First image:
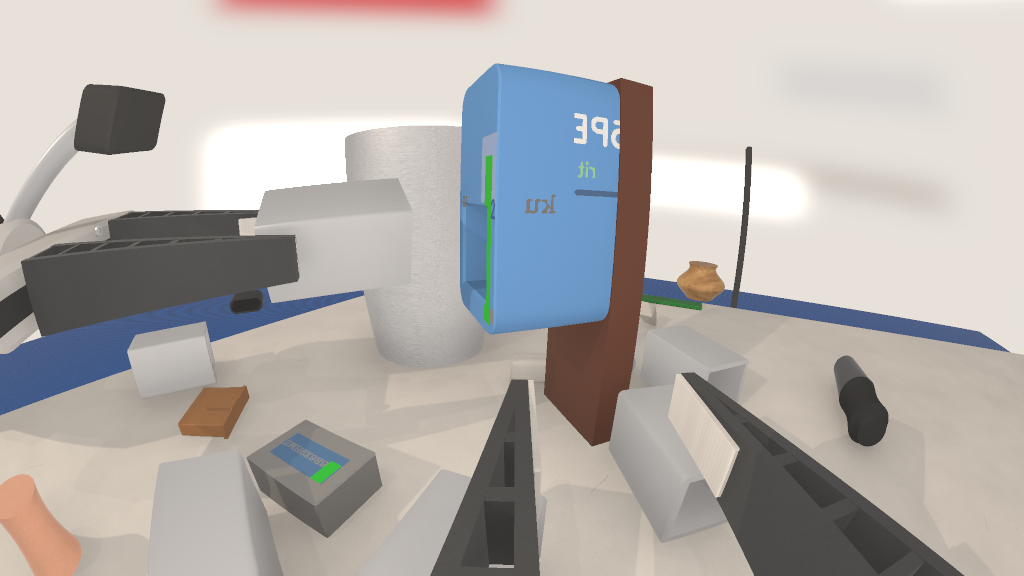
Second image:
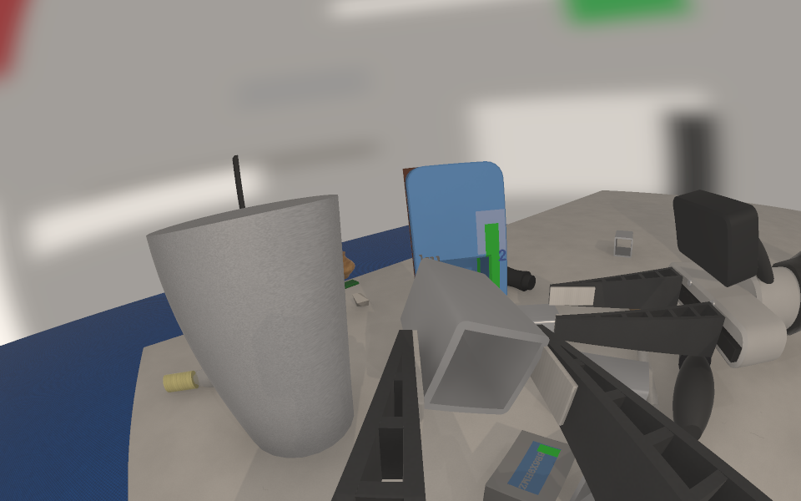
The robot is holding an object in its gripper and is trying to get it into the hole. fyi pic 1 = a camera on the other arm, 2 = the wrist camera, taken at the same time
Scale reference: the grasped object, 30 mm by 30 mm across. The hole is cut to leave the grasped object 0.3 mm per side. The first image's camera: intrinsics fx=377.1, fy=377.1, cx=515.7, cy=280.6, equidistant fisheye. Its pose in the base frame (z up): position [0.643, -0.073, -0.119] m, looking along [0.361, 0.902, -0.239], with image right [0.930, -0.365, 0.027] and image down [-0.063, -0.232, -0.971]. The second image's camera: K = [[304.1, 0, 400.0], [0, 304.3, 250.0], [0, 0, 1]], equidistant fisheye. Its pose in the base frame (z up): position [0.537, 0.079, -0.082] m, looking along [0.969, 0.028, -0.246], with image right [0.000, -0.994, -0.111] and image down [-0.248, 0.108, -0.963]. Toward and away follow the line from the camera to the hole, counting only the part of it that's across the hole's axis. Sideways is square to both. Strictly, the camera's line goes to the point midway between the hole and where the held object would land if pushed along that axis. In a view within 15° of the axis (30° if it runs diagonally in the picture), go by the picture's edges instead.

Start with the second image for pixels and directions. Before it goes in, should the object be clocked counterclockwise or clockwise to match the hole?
counterclockwise
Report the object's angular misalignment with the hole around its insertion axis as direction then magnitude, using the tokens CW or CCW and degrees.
CW 24
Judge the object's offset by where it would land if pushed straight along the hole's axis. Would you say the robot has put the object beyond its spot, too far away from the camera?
No
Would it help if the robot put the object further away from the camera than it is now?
Yes
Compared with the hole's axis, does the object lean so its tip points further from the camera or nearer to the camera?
nearer
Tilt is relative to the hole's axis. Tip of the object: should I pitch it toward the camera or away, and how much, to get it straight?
Away, 4°
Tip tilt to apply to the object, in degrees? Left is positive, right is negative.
-5°
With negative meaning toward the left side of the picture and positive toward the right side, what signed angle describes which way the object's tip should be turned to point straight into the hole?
+5°
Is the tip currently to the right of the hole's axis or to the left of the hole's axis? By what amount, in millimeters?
left, 9 mm
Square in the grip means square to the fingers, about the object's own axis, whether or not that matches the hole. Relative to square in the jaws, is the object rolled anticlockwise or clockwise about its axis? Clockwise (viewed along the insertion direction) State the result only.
clockwise
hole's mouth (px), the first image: (473, 249)
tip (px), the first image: (403, 229)
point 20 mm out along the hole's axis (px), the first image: (417, 252)
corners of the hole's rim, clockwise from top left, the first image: (463, 205), (486, 209), (485, 303), (463, 281)
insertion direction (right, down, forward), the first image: [0.93, -0.06, 0.36]
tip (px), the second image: (443, 298)
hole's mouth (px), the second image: (460, 289)
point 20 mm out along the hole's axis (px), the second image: (469, 306)
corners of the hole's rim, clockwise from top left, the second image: (428, 264), (489, 257), (490, 312), (432, 320)
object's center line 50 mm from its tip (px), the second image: (486, 373)
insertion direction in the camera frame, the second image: [0.00, -0.25, 0.97]
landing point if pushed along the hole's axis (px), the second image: (437, 279)
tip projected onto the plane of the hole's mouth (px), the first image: (465, 227)
